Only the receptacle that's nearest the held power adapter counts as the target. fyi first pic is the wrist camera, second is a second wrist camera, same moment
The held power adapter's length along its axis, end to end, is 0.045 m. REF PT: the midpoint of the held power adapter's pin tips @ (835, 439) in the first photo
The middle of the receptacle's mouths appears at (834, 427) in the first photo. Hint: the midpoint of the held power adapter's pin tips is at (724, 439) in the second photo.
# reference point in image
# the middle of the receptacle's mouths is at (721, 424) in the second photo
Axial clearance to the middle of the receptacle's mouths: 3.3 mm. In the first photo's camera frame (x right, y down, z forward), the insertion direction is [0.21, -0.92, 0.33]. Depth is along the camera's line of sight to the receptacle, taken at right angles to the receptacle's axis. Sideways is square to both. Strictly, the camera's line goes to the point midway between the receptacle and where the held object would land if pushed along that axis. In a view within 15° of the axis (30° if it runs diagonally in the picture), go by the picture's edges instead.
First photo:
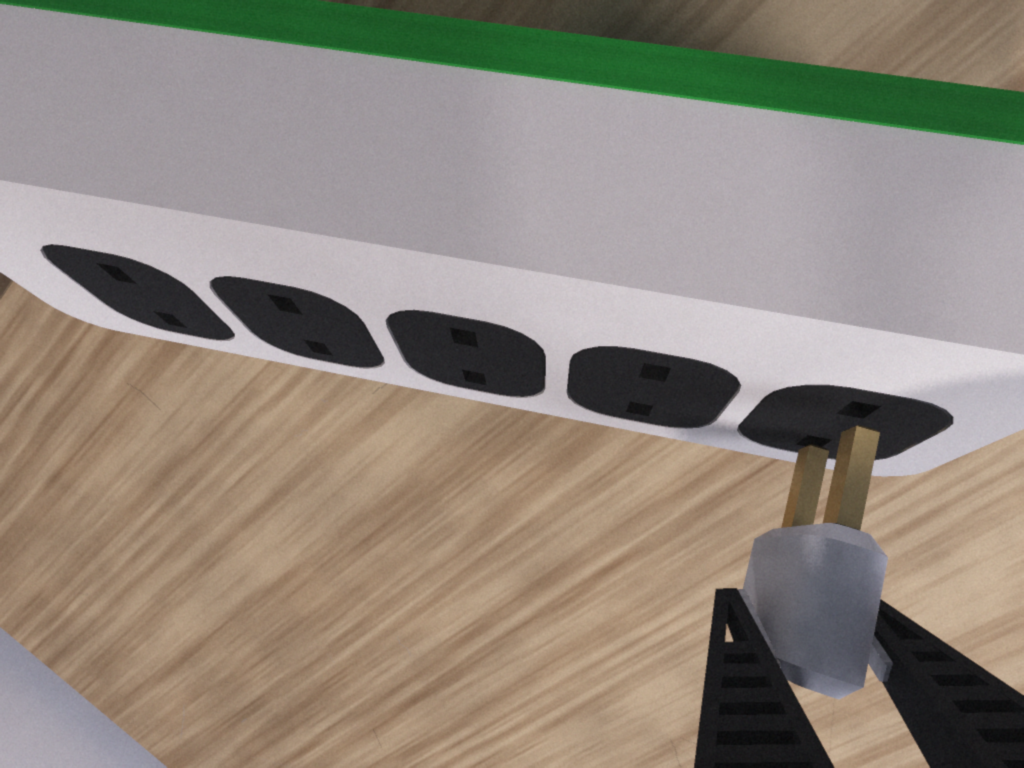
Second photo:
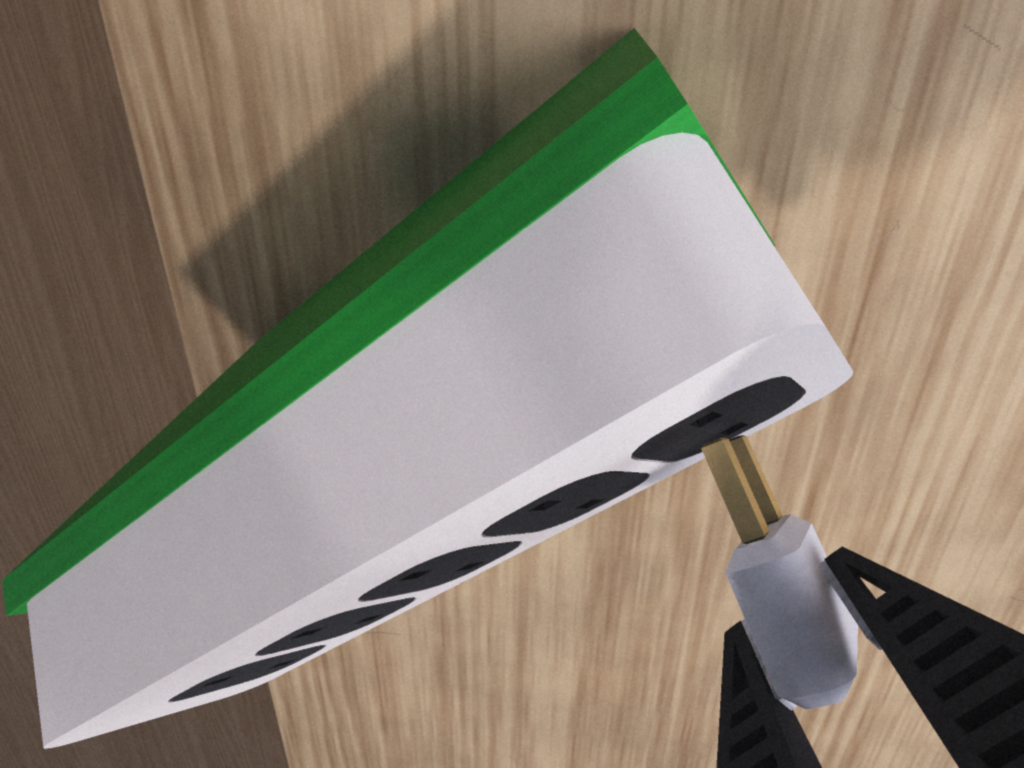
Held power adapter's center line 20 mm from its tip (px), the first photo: (814, 539)
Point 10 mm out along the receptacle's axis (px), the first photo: (831, 475)
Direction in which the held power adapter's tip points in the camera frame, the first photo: [0.30, -0.93, 0.22]
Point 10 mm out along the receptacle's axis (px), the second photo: (745, 469)
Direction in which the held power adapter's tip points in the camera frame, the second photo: [-0.34, -0.91, 0.22]
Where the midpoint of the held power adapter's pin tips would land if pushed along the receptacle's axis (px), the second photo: (716, 424)
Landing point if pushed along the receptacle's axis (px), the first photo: (836, 424)

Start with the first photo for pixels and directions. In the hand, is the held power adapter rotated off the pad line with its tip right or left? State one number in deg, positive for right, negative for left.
+18

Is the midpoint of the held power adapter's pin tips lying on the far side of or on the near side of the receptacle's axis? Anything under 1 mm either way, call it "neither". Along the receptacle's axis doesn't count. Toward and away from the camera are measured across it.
Near side

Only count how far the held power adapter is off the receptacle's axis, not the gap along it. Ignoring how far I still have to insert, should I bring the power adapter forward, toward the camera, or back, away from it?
I should bring it back.

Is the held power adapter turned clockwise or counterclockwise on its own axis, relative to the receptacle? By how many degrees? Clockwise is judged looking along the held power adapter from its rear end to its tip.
1 degree clockwise

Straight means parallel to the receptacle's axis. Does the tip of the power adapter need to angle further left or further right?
Further left

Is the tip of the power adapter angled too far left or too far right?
Too far right

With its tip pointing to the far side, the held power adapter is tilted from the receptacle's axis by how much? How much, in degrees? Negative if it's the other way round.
-4

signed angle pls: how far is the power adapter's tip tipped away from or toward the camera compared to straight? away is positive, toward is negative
-4°

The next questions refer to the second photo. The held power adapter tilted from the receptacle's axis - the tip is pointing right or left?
Right
